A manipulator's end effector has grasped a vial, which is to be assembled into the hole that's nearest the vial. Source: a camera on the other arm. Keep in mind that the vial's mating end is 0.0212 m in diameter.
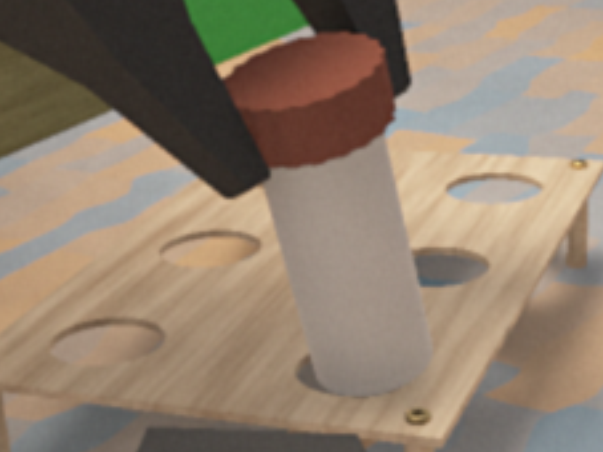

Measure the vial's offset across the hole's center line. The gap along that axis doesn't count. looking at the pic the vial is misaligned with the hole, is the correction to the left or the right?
to the left
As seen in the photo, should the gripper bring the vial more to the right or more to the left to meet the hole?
It should bring it more to the left.
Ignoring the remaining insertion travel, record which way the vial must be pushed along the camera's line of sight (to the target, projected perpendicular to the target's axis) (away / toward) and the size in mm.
Away, 3.7 mm
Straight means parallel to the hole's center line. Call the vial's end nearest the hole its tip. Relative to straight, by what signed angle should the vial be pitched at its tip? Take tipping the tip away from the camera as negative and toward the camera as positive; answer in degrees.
+9.5°
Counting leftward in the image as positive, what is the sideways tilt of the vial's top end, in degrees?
10.1°
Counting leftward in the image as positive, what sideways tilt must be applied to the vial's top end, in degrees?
-10.1°
